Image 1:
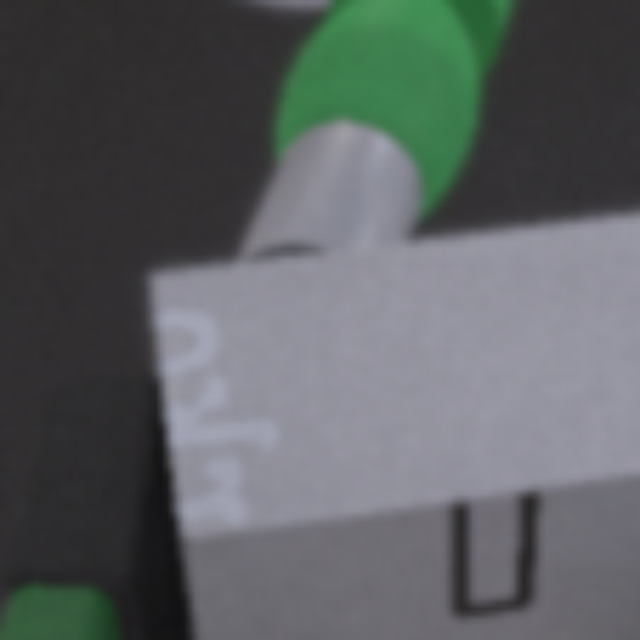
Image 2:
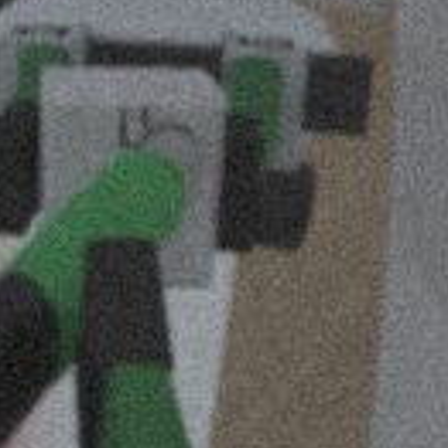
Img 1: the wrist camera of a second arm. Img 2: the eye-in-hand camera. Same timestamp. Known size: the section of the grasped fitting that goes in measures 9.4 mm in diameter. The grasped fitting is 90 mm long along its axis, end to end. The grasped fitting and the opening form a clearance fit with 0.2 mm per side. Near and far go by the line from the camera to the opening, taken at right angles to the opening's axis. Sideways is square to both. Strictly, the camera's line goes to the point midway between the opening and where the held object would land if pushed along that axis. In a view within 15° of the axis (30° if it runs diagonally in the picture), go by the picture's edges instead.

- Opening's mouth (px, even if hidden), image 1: [317, 359]
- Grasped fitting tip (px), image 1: [305, 304]
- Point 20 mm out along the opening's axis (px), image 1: [274, 163]
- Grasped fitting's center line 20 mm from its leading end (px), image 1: [376, 119]
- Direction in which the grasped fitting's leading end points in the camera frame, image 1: [-0.18, 0.60, -0.78]
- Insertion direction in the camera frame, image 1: [0.20, 0.59, -0.78]
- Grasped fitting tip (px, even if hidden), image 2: [173, 160]
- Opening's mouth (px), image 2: [168, 150]
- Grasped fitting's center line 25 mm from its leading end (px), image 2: [128, 211]
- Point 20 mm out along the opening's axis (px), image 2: [189, 192]
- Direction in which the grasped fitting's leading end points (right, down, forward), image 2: [0.38, -0.24, 0.89]
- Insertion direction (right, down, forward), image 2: [0.01, -0.27, 0.96]
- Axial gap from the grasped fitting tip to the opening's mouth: 5.1 mm
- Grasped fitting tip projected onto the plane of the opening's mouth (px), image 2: [168, 150]
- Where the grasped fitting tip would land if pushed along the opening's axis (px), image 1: [317, 359]
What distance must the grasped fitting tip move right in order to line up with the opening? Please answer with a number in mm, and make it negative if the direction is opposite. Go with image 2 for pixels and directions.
0.0
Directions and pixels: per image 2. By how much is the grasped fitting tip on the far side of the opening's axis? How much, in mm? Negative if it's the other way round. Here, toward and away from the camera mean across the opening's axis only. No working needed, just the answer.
0.0
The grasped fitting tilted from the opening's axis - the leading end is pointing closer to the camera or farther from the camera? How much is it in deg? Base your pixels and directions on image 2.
11° farther
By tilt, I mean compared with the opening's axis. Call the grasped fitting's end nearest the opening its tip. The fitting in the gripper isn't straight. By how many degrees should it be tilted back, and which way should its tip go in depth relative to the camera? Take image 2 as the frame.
11°, tip toward the camera
